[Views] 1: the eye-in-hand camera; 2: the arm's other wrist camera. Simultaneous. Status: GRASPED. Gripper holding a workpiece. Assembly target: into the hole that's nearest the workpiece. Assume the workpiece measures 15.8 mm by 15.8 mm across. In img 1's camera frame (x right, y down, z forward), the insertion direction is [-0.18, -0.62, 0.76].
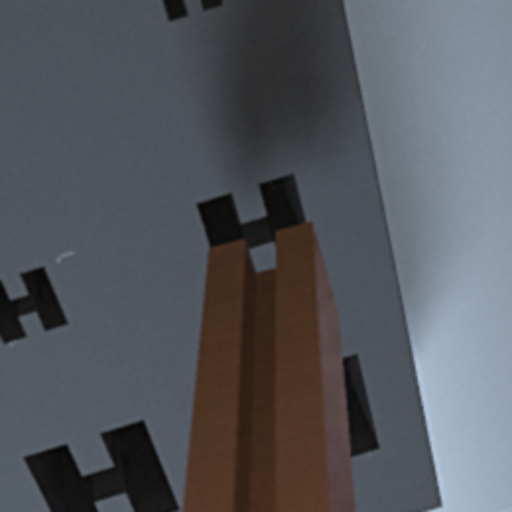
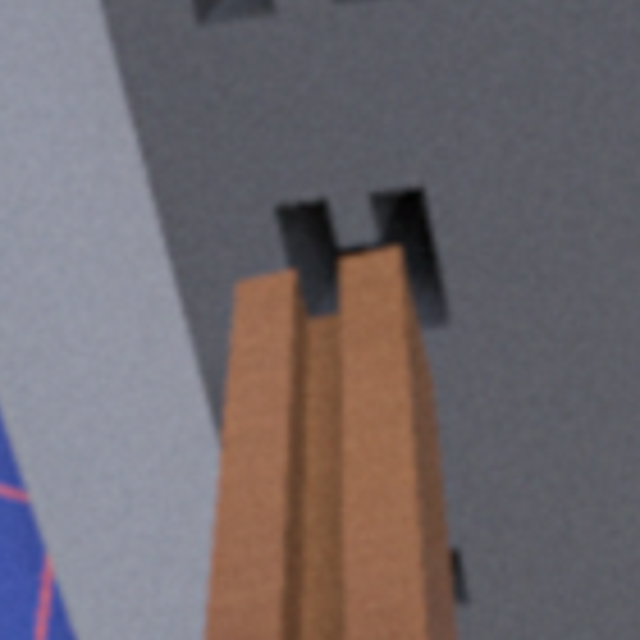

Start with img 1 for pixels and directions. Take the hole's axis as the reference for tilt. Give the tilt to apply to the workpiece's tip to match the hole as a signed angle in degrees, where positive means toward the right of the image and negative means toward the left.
-9.4°

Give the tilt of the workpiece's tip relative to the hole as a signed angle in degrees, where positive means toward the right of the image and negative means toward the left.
+9.4°

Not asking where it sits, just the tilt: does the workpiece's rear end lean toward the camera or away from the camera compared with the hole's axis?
Toward

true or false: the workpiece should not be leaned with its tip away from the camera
true
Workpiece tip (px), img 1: [274, 278]
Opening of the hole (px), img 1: [257, 232]
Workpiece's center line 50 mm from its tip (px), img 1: [274, 479]
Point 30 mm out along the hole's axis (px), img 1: [293, 329]
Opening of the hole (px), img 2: [363, 265]
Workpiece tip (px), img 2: [337, 330]
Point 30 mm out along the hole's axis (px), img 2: [308, 401]
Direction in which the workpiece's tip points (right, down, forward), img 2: [0.00, -0.61, 0.79]
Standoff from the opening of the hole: 1.53 cm
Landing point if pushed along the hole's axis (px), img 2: [363, 266]
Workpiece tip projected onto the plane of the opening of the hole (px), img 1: [257, 232]
